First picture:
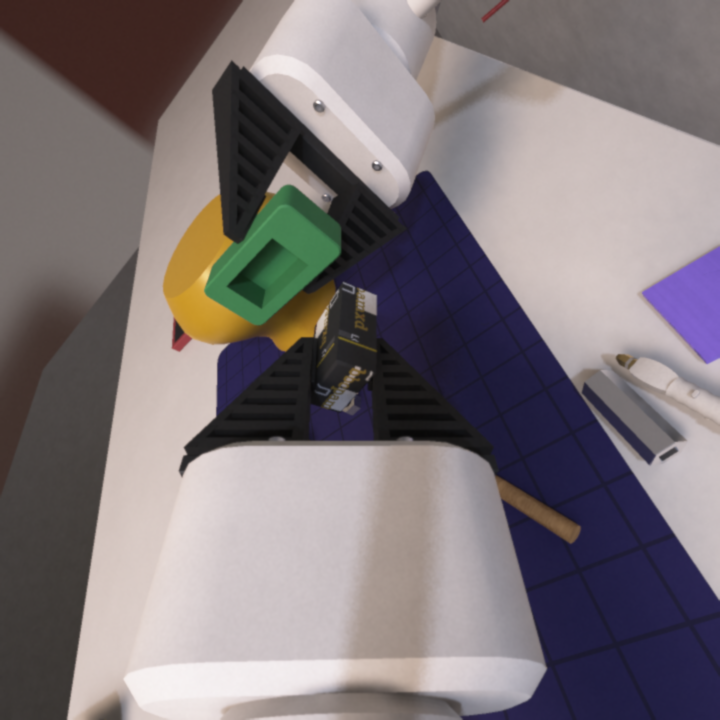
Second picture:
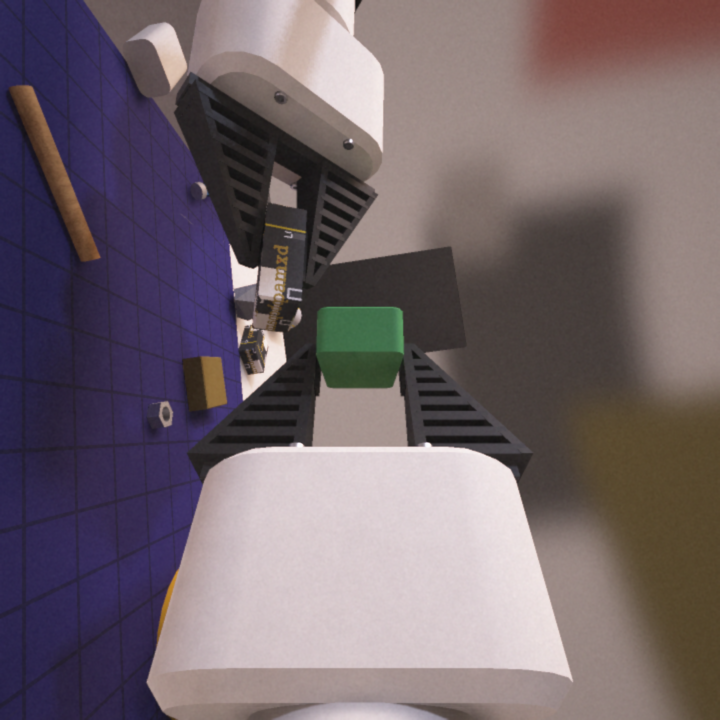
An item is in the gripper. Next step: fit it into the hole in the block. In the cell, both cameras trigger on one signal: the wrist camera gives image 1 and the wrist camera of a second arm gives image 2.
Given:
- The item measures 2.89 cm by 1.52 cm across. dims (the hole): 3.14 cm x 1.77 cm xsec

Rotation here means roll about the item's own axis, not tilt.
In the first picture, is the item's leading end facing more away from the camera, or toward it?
Away
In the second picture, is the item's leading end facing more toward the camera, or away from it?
Toward
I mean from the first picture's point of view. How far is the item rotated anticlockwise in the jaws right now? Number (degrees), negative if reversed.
-25
